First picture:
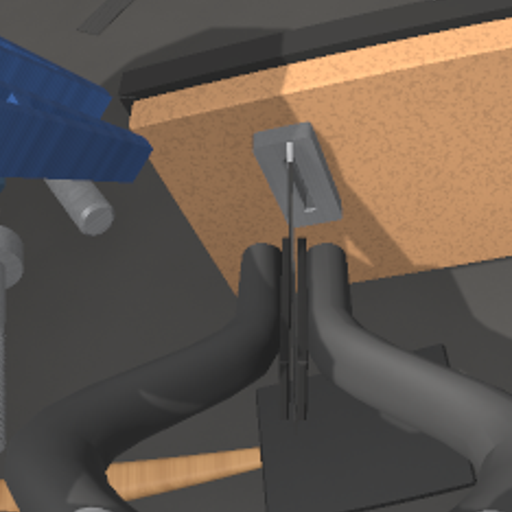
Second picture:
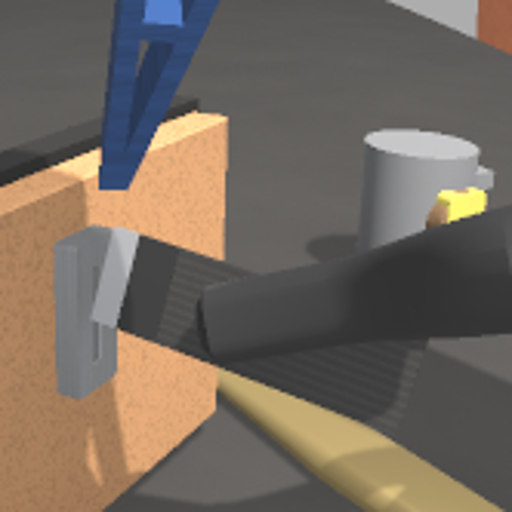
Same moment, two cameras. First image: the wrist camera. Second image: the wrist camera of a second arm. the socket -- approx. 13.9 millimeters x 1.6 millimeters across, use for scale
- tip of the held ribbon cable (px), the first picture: (289, 165)
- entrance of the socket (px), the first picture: (299, 185)
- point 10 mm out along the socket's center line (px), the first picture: (300, 231)
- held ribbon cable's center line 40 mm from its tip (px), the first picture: (295, 395)
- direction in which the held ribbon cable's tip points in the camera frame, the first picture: [0.01, -0.84, 0.55]
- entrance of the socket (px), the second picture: (98, 315)
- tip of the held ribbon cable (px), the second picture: (103, 273)
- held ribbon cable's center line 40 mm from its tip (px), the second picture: (382, 373)
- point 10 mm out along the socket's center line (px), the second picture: (161, 330)
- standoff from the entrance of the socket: 1 mm
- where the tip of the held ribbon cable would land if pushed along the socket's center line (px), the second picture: (97, 271)
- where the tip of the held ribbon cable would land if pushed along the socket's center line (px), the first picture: (289, 161)

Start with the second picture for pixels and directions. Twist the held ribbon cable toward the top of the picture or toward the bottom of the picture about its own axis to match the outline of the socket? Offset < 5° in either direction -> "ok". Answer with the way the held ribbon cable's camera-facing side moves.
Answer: down

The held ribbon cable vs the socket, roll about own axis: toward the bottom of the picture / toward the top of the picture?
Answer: up

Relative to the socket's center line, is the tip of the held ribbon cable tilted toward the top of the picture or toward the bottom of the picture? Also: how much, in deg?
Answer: up, 6°

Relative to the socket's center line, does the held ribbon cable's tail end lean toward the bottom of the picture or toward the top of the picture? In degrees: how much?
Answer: down, 6°

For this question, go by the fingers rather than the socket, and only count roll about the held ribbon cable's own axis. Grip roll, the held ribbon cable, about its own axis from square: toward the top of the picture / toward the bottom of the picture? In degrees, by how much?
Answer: 0°

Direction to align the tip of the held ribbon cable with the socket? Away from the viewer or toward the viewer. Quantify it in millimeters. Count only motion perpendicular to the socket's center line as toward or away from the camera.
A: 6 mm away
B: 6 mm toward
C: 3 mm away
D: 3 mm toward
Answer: C

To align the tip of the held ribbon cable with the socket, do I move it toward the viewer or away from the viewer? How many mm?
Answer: away, 3 mm

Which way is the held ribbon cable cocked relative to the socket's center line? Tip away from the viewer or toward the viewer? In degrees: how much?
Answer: toward, 3°

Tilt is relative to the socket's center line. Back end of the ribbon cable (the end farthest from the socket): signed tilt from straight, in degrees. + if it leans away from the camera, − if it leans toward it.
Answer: 3°
